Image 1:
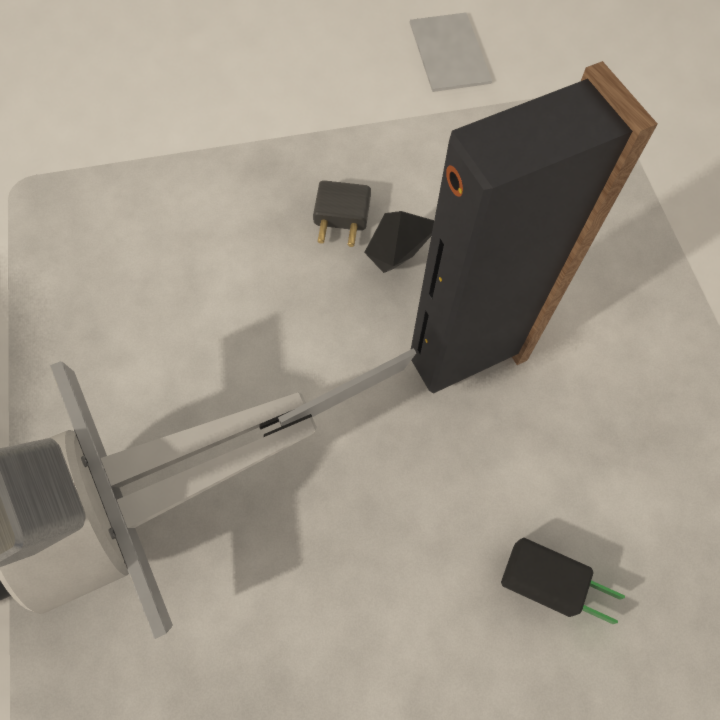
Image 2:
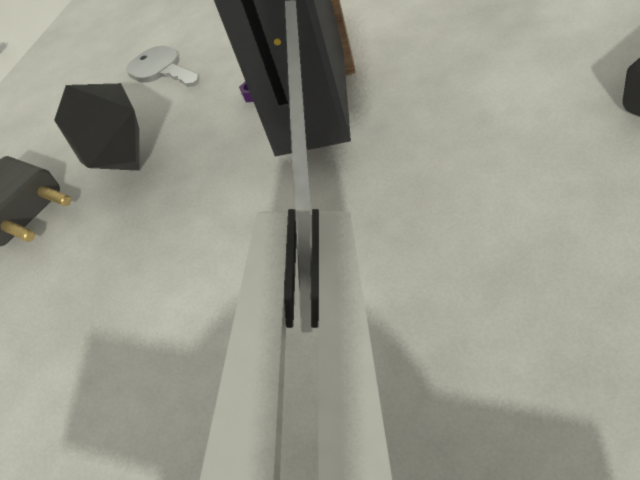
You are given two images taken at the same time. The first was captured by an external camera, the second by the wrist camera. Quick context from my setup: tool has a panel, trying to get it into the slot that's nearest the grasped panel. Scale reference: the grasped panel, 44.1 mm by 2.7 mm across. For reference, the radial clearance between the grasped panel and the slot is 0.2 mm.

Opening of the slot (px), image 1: (422, 333)
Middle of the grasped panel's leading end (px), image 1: (408, 359)
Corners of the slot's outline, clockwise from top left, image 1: (425, 309), (428, 315), (419, 354), (417, 350)
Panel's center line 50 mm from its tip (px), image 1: (321, 404)
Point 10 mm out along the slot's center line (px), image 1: (405, 341)
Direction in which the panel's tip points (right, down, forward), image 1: [0.88, -0.45, 0.16]
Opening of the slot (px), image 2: (262, 44)
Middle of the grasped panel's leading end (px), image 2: (293, 72)
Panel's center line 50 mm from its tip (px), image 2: (300, 202)
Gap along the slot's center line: 12 mm
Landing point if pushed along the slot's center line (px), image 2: (293, 48)
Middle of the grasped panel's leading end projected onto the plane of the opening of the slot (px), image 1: (429, 350)
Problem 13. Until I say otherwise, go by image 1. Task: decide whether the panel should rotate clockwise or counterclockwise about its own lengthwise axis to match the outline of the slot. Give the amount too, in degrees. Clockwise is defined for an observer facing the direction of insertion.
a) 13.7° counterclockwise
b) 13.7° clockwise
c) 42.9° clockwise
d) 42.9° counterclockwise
a
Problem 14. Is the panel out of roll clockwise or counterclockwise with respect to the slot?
Clockwise
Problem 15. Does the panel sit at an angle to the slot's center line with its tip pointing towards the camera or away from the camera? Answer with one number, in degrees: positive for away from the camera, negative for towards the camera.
-2.5
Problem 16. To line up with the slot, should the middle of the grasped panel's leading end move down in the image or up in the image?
Up
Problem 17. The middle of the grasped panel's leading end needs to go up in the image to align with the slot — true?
Yes
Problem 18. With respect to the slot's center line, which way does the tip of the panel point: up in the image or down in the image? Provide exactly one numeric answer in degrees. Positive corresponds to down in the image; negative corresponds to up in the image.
-2.8
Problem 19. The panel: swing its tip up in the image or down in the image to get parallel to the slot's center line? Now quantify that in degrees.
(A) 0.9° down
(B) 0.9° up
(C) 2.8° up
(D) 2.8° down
D
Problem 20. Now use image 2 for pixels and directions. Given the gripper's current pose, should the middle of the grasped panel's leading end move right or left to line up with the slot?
Left
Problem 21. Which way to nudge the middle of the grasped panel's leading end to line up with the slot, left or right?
Left
